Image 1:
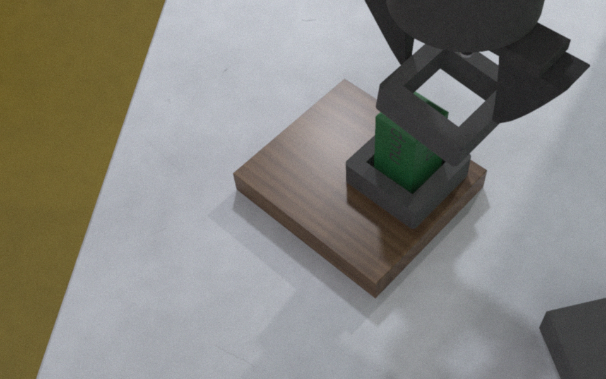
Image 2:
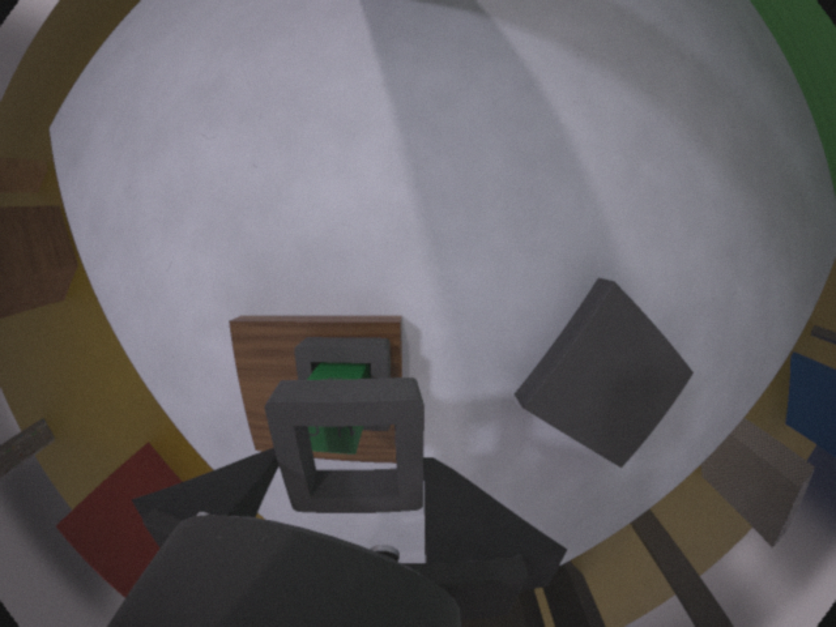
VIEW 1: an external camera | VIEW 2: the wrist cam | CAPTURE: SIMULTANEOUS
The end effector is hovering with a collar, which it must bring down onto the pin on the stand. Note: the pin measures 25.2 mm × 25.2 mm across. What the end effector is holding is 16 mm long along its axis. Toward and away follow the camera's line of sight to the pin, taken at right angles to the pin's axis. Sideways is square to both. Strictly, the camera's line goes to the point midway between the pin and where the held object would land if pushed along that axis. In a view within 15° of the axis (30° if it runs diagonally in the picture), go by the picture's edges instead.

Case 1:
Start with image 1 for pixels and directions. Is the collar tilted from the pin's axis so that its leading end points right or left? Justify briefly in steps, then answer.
Leading end at (445, 106)
10 mm back along its center line: (449, 93)
If it were straight, that would be at (447, 92)
The difference has a component of 2.2 px right
At about 2.22 px/mm, that's 2.2 / 2.22 = 1.0 mm
Its rear end leans asin(1.0 / 10) = 6° that way, so its leading end points left
So: Left

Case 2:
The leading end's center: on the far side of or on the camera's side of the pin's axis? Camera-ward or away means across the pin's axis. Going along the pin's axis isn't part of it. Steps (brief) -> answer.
Image 1: leading end at (445, 106), pin at (412, 111)
Image 2: leading end at (352, 437), pin at (322, 431)
Let g be the gap along the axis, d the offset away from image 1's camera, and s the offset to the right in image 1
s ≈ 15.4 mm
In image 1 it looks 3.4 mm out along the axis: 0.65 g + 0.76 d - 0.02 s = 3.4
In image 2 it looks -2.8 mm out along the axis: 0.61 g - 0.37 d - 0.7 s = -2.8
Solving: g = 10.6 mm, d = -4.2 mm
So: Camera's side

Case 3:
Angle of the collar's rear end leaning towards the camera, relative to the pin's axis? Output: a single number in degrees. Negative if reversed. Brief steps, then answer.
If it were straight, the collar would be seen about 41° from end-on
It's seen about 37° from end-on
Its rear end leans 41 - 37 = 4° towards the camera, so its leading end points away from the camera
So: +4

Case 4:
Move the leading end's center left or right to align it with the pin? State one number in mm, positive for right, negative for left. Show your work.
Leading end at (445, 106), pin at (412, 111)
Gap along the axis ≈ 10.5 mm
Pushed straight on, it lands at (443, 120)
Its miss has a component of 32.2 px right
Scale that way ≈ 2.1 px/mm
Offset = 32.2 / 2.1 = 15.3 mm
So: -15.3
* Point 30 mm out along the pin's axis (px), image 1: (416, 68)
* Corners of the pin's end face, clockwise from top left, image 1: (381, 113), (409, 88), (443, 109), (415, 135)
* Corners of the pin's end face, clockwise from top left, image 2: (294, 407), (344, 410), (349, 453), (302, 449)
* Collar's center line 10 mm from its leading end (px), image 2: (350, 454)
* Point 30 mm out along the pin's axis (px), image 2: (299, 478)
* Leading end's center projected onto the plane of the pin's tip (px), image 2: (356, 423)
